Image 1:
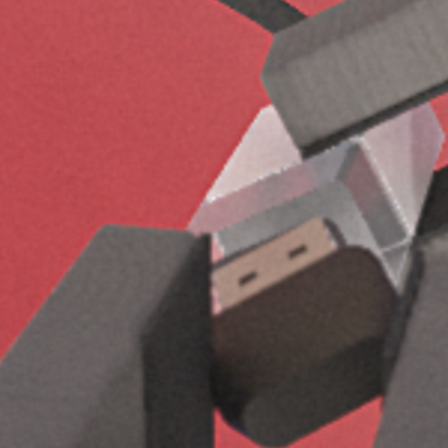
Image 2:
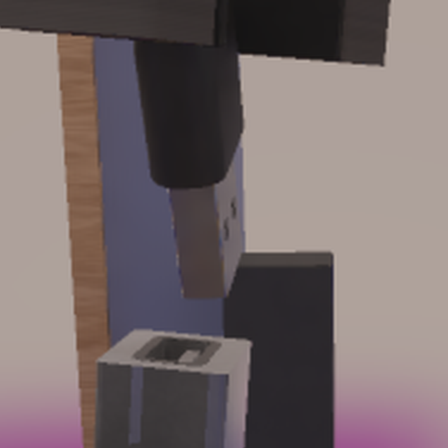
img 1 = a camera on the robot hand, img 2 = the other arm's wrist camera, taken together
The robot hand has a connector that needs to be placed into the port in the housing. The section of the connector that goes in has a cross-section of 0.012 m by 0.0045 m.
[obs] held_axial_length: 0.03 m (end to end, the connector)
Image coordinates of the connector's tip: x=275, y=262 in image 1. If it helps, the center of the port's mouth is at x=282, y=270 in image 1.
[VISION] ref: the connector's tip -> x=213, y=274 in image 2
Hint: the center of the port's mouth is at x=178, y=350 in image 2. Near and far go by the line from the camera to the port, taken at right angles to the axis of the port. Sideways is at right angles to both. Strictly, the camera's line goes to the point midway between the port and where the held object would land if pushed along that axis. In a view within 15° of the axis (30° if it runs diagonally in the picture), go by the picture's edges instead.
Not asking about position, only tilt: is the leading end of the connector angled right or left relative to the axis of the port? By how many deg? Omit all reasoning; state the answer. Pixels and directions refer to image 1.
left, 16°
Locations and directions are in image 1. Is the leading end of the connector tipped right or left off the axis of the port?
left
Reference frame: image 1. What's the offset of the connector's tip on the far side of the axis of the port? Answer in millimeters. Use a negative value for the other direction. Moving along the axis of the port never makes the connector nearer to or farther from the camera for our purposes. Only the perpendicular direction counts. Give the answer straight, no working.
-4
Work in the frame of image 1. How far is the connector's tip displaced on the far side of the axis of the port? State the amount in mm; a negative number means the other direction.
-4
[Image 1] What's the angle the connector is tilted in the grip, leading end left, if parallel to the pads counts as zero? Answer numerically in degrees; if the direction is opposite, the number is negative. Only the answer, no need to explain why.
19
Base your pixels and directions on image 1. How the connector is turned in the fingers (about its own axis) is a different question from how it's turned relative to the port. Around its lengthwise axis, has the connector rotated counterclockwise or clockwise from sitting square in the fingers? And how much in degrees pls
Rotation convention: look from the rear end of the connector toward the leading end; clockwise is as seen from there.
counterclockwise, 28°
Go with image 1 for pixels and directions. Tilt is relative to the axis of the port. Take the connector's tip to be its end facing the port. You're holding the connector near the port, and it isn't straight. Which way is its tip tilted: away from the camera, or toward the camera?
away
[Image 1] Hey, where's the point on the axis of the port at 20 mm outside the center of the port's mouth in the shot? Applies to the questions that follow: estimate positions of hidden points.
x=243, y=354
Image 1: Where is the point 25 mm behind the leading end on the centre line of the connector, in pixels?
x=315, y=369
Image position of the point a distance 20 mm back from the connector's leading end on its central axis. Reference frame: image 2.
x=190, y=70
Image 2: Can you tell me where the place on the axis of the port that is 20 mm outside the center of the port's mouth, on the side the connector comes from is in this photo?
x=189, y=150
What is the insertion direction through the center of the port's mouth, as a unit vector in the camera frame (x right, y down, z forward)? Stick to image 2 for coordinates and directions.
[-0.09, 0.94, 0.33]
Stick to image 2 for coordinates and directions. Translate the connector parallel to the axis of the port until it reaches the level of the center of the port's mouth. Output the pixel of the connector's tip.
x=208, y=358
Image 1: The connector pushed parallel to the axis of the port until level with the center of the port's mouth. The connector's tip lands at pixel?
x=291, y=230
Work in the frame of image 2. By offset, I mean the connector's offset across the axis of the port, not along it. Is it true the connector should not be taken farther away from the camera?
No
